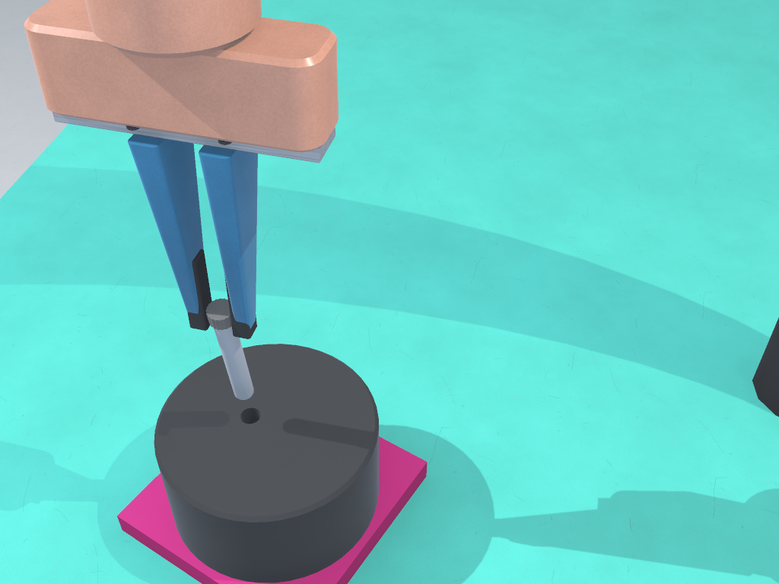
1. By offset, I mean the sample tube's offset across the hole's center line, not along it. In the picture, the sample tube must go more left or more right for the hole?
More right
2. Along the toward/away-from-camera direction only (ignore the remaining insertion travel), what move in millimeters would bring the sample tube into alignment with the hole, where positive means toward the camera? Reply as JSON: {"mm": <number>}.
{"mm": -5}
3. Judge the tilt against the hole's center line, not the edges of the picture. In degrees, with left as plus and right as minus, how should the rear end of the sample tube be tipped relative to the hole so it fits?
-4°
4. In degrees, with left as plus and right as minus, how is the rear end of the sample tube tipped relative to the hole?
+4°
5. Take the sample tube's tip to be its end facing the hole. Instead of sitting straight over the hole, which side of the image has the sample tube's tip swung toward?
Right
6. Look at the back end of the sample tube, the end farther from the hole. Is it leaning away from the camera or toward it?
Toward it
